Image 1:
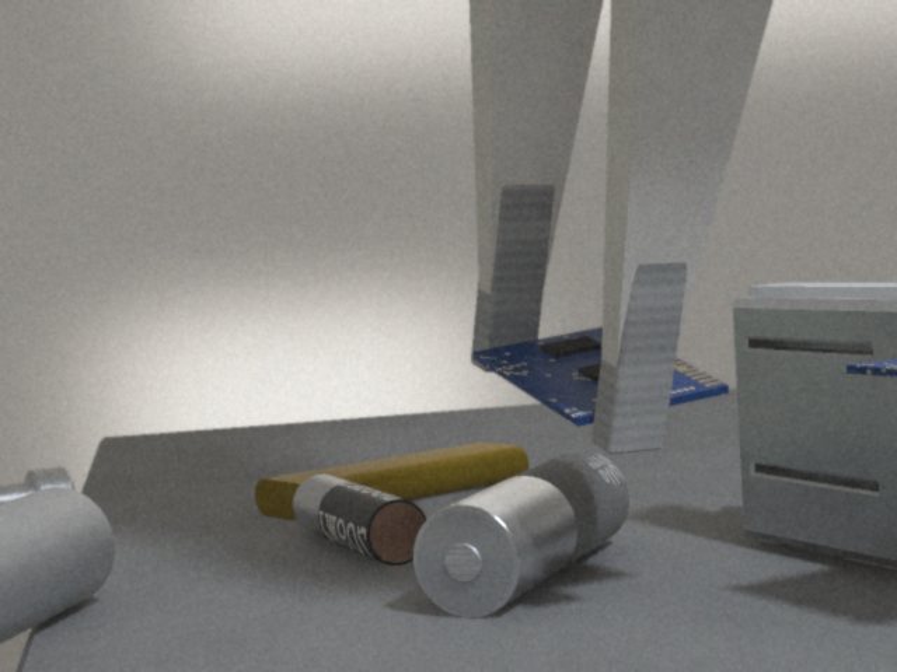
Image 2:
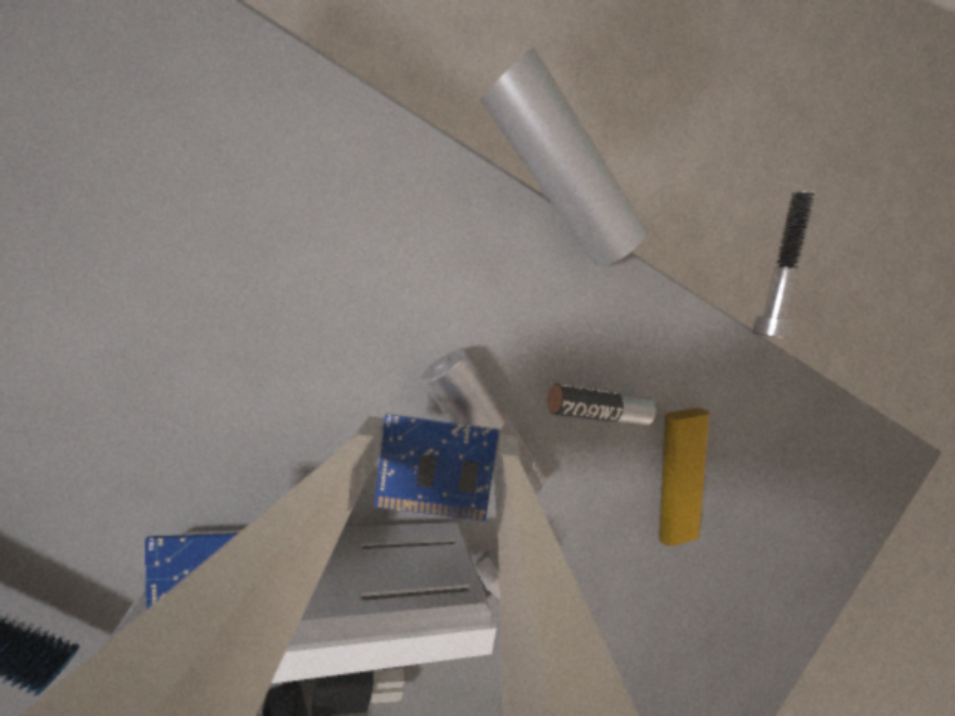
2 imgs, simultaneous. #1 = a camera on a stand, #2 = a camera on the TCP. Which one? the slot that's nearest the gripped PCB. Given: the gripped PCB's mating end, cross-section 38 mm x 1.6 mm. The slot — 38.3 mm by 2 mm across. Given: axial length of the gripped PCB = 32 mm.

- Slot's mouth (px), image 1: [805, 346]
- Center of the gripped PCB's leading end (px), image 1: [669, 357]
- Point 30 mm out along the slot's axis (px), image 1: [680, 360]
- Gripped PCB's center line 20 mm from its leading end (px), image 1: [579, 375]
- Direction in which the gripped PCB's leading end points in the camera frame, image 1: [0.89, -0.17, 0.43]
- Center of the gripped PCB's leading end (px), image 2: [430, 513]
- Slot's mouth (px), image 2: [417, 592]
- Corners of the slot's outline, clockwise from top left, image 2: [361, 594], [468, 586], [469, 590], [361, 599]
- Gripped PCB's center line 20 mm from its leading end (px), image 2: [437, 457]
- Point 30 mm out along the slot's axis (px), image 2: [427, 517]
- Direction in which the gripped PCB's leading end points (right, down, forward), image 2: [-0.14, 0.98, 0.11]
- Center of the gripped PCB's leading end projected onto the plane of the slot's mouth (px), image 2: [419, 593]
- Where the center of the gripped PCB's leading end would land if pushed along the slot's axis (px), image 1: [803, 342]

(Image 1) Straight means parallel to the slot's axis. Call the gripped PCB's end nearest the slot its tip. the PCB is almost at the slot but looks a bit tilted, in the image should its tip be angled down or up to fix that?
its tip should be angled down.

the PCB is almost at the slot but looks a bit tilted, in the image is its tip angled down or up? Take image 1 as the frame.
its tip is angled up.

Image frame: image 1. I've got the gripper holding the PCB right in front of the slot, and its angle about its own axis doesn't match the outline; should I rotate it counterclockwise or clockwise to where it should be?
Rotate it 15.6° counterclockwise.

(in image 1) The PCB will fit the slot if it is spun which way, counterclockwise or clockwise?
counterclockwise

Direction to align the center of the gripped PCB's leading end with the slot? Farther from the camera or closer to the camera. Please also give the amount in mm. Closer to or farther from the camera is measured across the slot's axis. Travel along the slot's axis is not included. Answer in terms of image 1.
1 mm closer

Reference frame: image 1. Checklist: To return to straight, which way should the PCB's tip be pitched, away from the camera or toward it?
The tip should be pitched 1.7° away from the camera.

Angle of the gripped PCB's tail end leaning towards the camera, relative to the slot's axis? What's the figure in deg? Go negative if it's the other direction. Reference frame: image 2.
-5.0

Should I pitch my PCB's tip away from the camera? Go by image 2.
Yes.
